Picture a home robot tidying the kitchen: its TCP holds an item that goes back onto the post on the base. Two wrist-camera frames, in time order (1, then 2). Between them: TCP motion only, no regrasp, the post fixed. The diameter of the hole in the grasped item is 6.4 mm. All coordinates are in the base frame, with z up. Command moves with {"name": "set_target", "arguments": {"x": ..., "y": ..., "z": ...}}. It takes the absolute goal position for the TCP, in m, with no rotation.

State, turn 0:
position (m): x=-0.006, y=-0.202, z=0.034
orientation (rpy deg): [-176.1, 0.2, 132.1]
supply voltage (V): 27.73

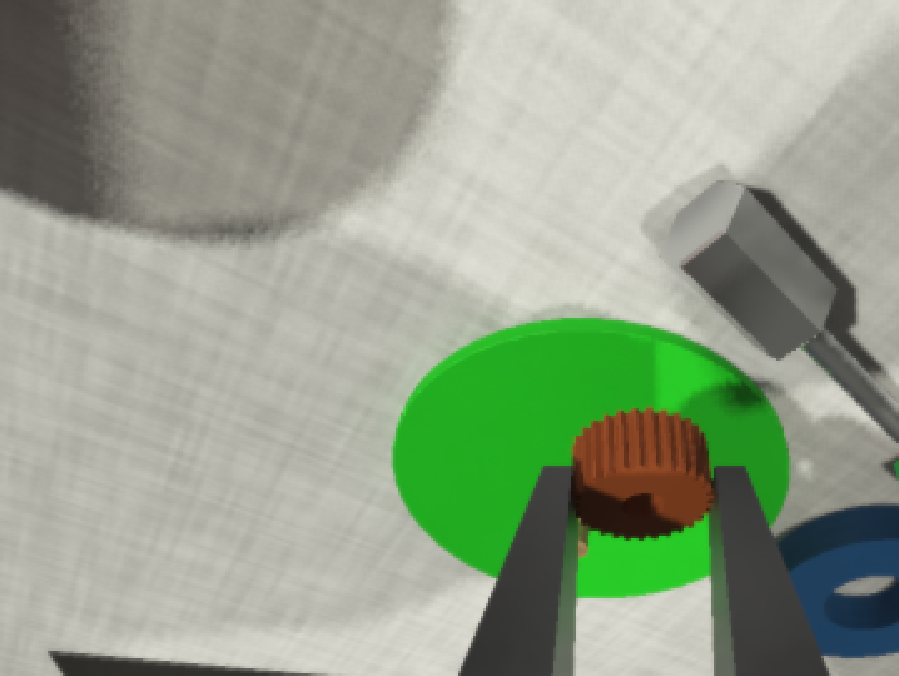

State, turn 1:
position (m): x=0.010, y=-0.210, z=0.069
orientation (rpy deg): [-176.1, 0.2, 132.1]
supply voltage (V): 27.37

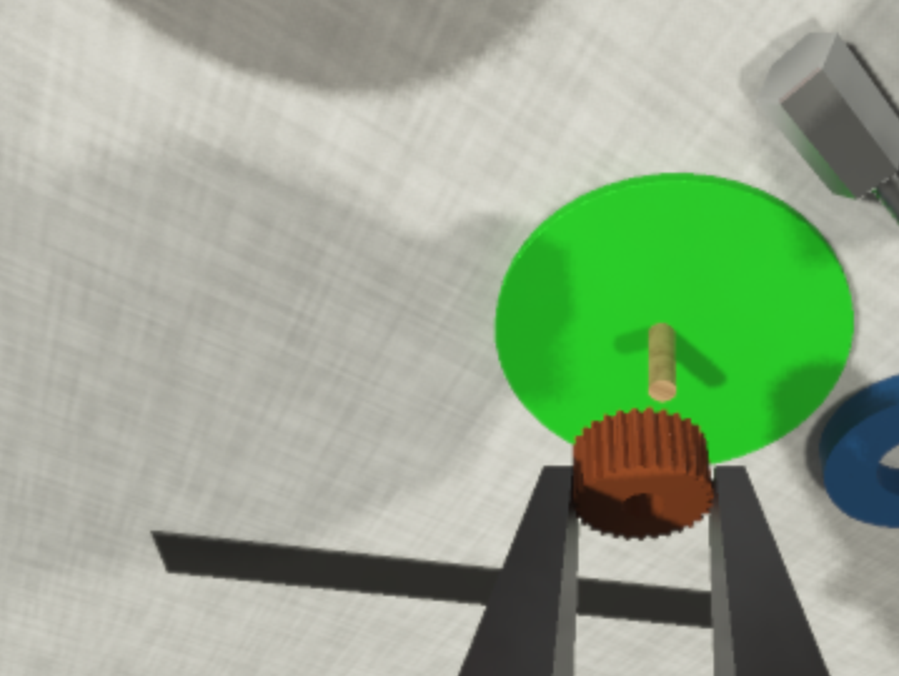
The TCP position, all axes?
x=0.010, y=-0.210, z=0.069
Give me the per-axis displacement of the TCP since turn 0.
x=0.016, y=-0.008, z=0.035
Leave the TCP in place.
{"name": "set_target", "arguments": {"x": 0.010, "y": -0.210, "z": 0.069}}
